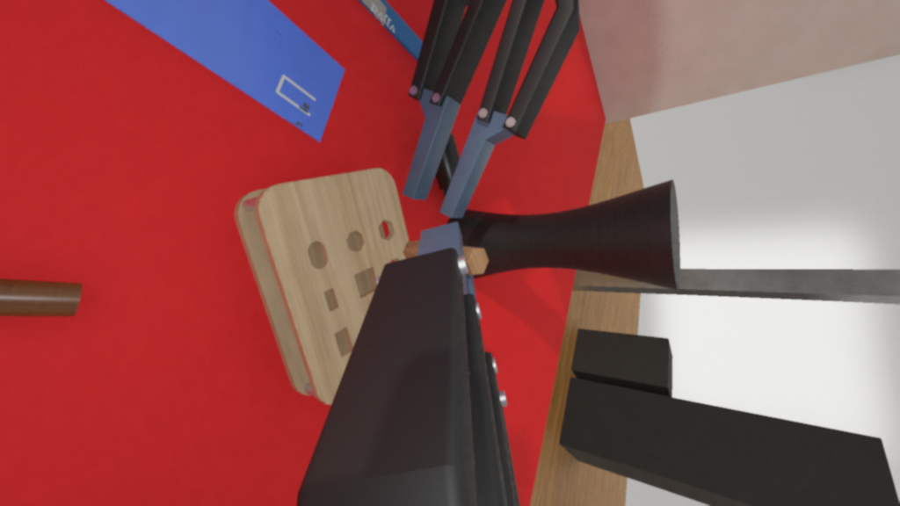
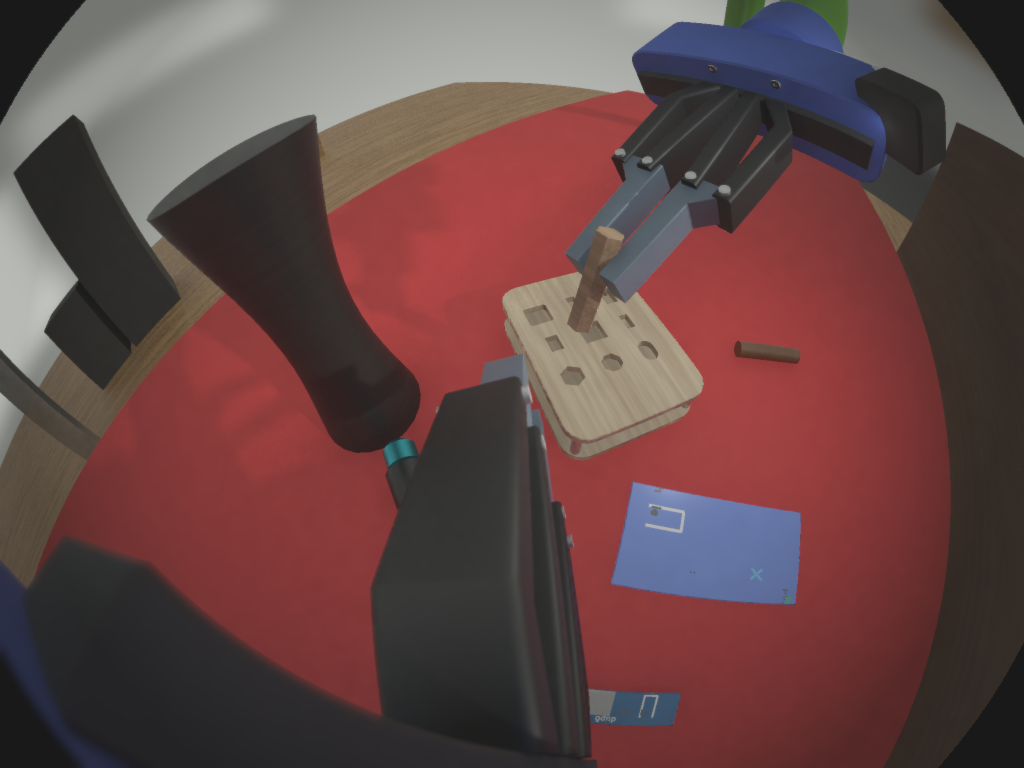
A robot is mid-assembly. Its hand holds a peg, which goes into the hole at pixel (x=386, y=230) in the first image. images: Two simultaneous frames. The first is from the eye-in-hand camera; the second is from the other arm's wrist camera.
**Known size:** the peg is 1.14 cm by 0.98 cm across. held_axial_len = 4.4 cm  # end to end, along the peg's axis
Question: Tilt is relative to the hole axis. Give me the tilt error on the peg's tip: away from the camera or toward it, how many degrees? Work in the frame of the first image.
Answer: Away from the camera, 12°
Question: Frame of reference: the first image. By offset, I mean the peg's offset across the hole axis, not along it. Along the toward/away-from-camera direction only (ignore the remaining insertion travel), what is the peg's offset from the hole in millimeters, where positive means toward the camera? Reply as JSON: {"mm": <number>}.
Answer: {"mm": 3.7}
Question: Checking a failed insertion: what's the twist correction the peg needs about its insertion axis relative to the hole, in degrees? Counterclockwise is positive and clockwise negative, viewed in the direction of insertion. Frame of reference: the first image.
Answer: -15°
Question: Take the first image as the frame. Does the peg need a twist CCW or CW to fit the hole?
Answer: It needs a 15° twist CW.
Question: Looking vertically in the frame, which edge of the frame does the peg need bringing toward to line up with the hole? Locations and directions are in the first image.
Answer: The top edge
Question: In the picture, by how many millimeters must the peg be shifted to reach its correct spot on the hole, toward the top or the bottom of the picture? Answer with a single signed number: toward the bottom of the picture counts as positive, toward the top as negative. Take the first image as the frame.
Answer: -11.4 mm
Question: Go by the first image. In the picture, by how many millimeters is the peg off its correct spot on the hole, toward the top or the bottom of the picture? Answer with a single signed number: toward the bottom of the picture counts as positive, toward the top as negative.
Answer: +11.4 mm
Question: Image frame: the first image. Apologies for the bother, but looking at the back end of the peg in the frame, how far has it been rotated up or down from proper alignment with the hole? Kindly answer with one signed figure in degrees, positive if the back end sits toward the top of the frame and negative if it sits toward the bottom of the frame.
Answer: -6°
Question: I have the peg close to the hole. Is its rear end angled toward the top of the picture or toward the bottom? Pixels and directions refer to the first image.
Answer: Bottom
